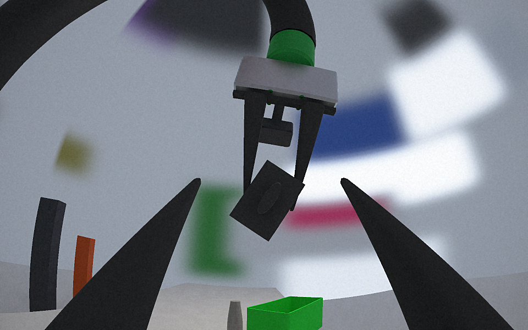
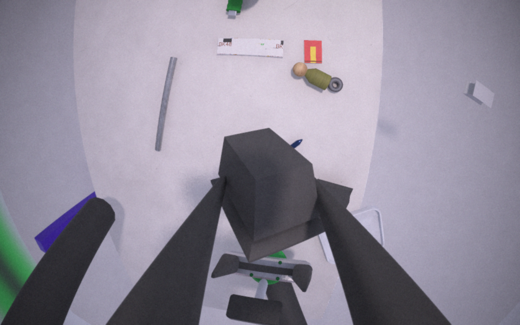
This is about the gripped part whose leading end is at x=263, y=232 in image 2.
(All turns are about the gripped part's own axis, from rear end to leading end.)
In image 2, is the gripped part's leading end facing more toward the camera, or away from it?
away

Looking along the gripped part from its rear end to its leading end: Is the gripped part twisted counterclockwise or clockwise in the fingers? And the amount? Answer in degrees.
counterclockwise, 24°
